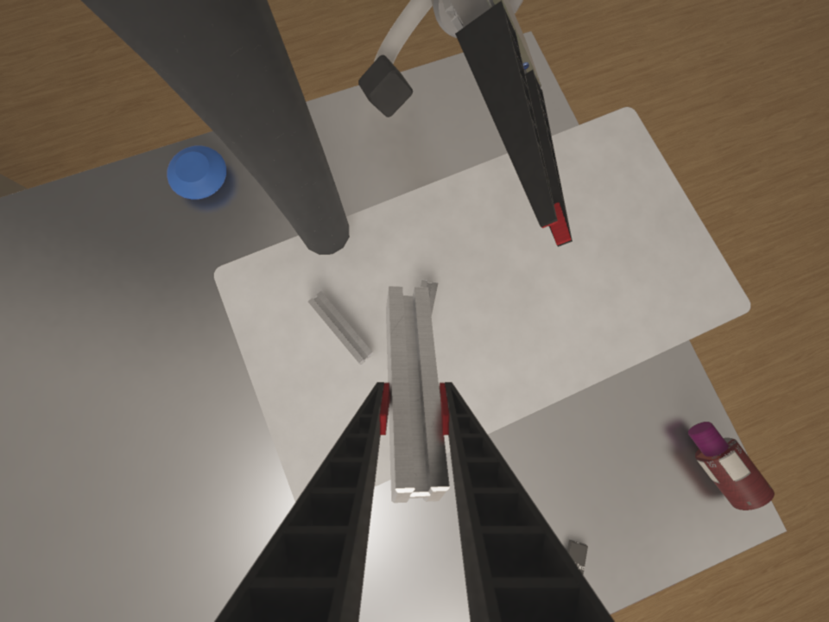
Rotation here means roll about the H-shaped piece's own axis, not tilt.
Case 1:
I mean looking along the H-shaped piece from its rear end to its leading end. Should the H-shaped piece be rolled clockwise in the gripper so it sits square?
No
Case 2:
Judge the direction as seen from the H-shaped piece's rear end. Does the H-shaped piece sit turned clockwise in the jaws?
Yes
